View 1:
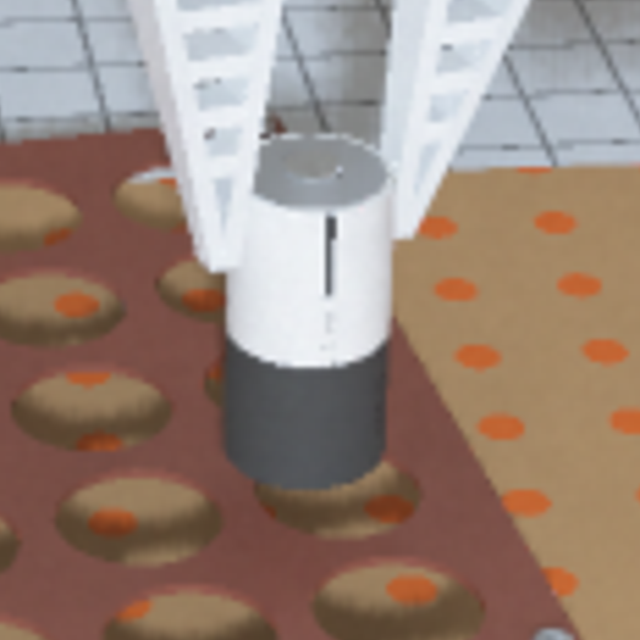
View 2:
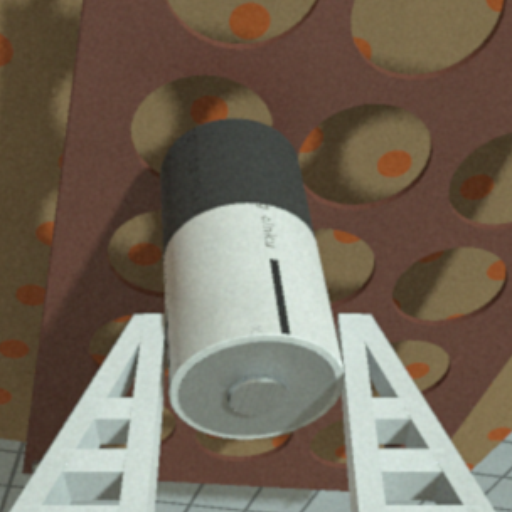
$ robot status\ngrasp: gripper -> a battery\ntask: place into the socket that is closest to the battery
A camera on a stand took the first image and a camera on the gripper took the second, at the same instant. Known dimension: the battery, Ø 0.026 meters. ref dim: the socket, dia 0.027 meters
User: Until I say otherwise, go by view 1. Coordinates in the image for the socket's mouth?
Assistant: (337, 489)
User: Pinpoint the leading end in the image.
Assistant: (304, 446)
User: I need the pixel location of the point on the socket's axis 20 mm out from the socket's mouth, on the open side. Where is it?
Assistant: (343, 382)
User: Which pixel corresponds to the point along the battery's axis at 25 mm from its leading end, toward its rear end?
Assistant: (308, 311)
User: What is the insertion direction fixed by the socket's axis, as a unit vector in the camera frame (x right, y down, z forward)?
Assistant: [-0.06, 0.91, 0.42]
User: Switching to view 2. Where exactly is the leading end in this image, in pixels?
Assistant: (230, 173)
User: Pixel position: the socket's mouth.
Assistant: (202, 135)
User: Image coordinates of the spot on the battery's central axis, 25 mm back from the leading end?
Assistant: (242, 269)
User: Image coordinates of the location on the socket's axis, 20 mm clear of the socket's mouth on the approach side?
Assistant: (207, 206)
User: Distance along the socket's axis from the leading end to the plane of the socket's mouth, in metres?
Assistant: 0.0075 m
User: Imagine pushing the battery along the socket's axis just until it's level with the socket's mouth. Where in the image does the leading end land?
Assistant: (227, 148)
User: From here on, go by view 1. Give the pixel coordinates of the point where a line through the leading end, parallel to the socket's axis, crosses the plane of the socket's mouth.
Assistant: (302, 486)
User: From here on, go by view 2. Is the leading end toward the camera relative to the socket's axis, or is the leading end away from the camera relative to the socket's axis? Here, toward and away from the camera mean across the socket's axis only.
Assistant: Away
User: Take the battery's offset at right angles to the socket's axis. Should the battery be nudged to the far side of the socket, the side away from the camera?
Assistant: No
